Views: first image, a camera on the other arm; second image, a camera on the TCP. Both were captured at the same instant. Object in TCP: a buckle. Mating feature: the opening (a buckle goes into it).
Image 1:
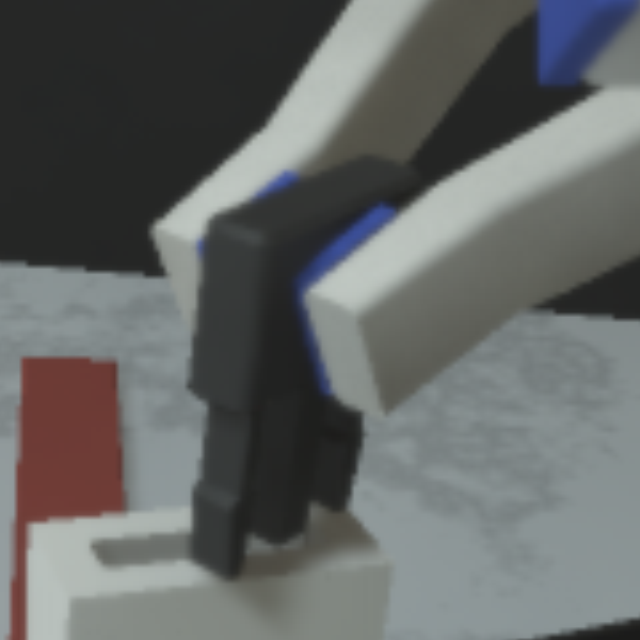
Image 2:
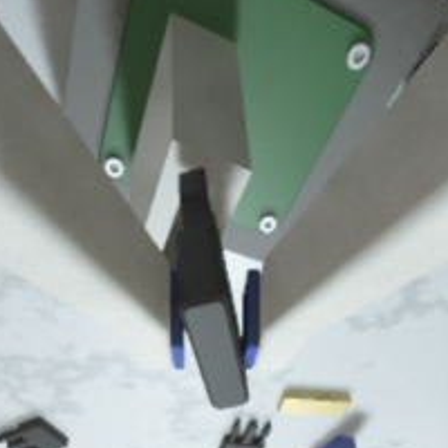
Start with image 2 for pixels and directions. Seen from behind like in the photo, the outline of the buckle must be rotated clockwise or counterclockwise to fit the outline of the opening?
clockwise
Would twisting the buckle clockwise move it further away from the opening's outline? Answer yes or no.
No
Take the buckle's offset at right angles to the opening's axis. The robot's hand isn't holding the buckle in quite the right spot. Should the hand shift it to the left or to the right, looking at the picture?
It should shift it to the left.
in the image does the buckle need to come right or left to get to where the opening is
left
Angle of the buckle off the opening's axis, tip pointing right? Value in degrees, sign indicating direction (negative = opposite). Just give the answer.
-2
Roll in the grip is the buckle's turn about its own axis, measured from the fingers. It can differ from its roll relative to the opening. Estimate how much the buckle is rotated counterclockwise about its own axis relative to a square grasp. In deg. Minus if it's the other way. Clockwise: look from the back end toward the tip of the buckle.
+13
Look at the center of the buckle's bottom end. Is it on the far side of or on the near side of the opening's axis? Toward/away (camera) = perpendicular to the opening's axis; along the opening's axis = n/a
near side
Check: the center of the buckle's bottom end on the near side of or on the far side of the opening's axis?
near side
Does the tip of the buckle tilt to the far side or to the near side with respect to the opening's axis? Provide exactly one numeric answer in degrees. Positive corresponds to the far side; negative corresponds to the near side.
0
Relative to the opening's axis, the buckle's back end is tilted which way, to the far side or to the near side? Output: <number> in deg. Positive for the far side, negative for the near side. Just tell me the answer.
0
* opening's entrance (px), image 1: (209, 542)
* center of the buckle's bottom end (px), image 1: (271, 532)
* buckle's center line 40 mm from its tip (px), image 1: (315, 228)
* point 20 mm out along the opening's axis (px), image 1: (222, 397)
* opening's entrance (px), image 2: (181, 237)
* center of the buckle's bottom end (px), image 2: (203, 224)
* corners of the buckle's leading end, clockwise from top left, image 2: (177, 174), (204, 166), (225, 266), (202, 271)
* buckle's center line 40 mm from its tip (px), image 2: (217, 347)
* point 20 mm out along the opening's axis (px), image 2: (183, 293)
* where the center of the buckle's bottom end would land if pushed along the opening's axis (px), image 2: (203, 217)
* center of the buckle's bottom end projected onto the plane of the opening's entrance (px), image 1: (269, 549)
